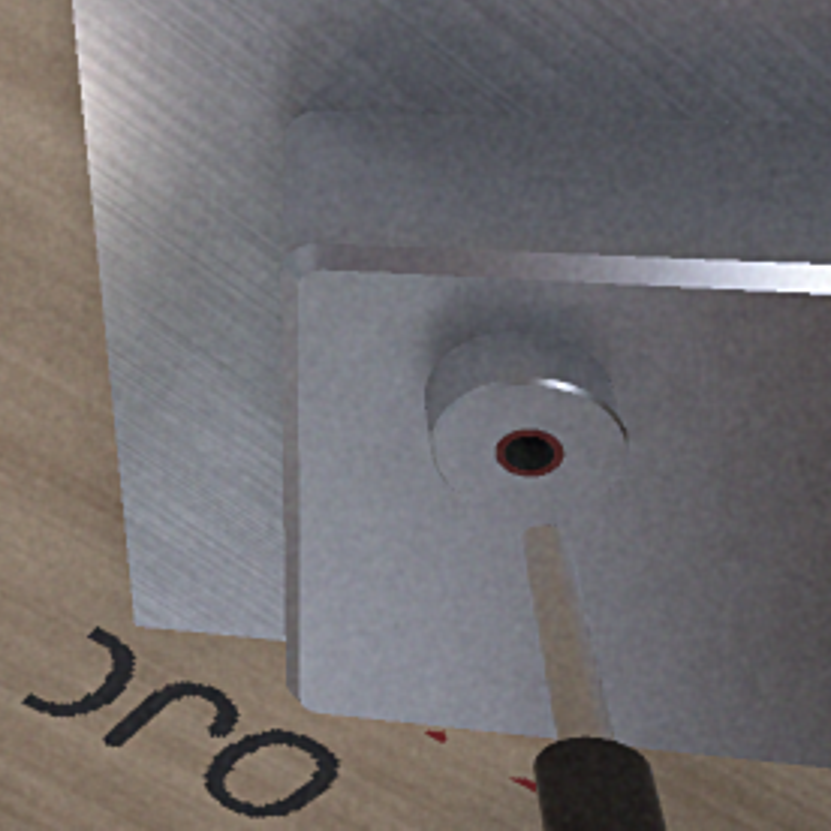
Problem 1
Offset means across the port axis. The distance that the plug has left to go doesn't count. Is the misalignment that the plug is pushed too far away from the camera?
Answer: No
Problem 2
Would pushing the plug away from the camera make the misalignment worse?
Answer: No
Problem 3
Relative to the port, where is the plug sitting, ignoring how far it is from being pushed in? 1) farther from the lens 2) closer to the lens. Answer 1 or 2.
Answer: 2
